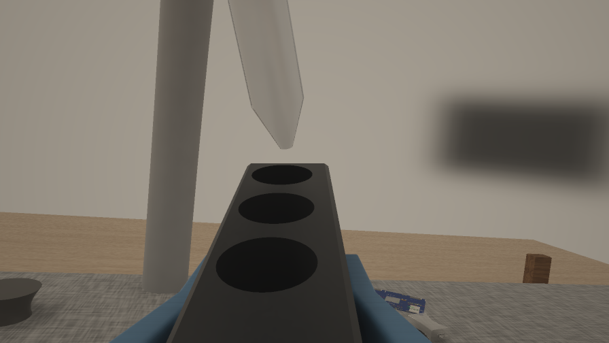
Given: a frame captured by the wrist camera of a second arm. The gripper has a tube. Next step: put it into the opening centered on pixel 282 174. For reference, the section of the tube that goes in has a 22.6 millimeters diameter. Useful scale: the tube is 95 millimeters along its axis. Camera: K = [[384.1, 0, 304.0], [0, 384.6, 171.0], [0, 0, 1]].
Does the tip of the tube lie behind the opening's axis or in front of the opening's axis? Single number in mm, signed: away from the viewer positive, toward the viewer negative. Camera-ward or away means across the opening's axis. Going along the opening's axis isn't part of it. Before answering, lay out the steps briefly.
Tip at (286, 147), opening at (282, 174)
Gap along the axis ≈ 6.0 mm
Pushed straight in, it lands at (286, 160)
Its miss has a component of 13.7 px away from the viewer
Scale that way ≈ 0.73 px/mm
Offset = 13.7 / 0.73 = 18.8 mm
=> +18.8
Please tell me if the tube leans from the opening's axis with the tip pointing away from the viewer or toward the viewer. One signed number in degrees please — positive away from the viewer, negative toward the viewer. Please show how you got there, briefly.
If it were straight, the tube would be seen about 75° from end-on
It's seen about 72° from end-on
Its back end leans 75 - 72 = 3° toward the viewer, so its tip points away from the viewer
=> +3
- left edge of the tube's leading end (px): (280, 148)
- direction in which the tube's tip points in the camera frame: [0.16, 0.91, 0.37]
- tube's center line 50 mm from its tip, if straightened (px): (284, 25)
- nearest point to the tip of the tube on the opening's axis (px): (281, 159)
